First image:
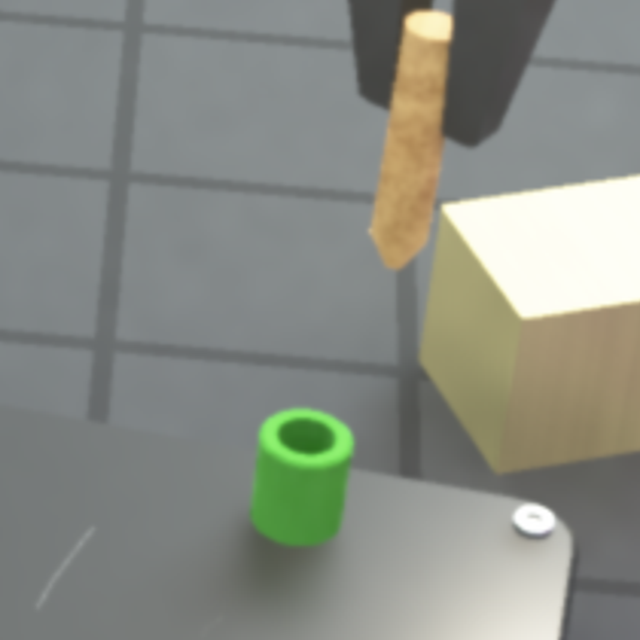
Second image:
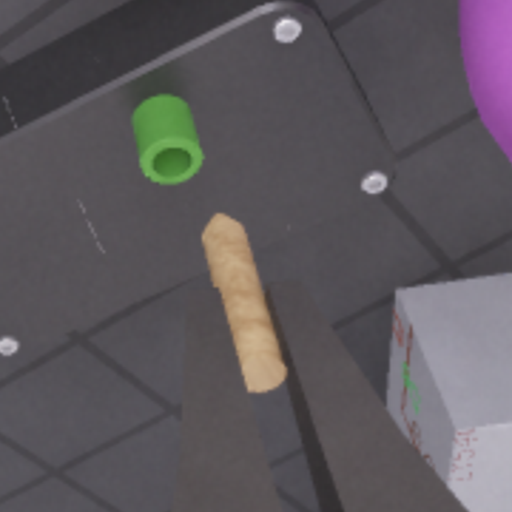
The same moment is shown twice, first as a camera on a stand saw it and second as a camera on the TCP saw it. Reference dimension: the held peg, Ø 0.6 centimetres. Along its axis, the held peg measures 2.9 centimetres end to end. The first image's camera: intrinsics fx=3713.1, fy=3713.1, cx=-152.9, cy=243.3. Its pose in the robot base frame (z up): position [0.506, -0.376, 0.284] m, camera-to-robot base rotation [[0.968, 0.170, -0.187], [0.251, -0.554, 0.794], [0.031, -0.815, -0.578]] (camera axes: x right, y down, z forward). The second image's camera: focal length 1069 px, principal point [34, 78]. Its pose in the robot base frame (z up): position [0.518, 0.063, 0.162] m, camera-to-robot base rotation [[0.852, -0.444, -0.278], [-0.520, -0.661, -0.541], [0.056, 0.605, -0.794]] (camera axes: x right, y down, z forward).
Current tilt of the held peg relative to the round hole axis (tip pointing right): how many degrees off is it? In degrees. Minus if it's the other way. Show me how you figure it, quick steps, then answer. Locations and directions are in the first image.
Tip at [394, 263]
20 mm back along its center line: [422, 100]
If it were straight, that would be at [416, 107]
The difference has a component of 4.7 px right
At about 9.71 px/mm, that's 4.7 / 9.71 = 0.5 mm
Its back end leans asin(0.5 / 20) = 1° that way, so its tip points left
Answer: -1

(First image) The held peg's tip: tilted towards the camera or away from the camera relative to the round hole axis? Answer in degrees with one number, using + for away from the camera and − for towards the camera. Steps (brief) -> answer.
Tip at [394, 263]
20 mm back along its center line: [422, 100]
If it were straight, that would be at [416, 107]
The difference has a component of 8.2 px away from the camera
At about 5.16 px/mm, that's 8.2 / 5.16 = 1.6 mm
Its back end leans asin(1.6 / 20) = 5° that way, so its tip points towards the camera
Answer: -5

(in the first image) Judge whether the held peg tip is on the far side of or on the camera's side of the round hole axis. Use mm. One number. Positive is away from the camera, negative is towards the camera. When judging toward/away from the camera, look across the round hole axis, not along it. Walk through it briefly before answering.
The first image: tip at [394, 263], round hole at [306, 436]
The second image: tip at [219, 219], round hole at [172, 162]
Let g be the gap along the axis, d the offset away from the first image's camera, and s the offset to the right in the first image
s ≈ 6.8 mm
In the first image it looks 19.5 mm out along the axis: 0.79 g + 0.61 d - 0.01 s = 19.5
In the second image it looks 9.4 mm out along the axis: 0.68 g - 0.68 d - 0.26 s = 9.4
Solving: g = 21.1 mm, d = 4.7 mm
Answer: 4.7
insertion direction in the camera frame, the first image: [-0.03, 0.82, 0.58]
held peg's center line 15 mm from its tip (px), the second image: [239, 293]
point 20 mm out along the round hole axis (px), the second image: [193, 252]
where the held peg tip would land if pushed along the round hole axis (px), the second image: [193, 125]
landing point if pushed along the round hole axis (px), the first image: [372, 418]
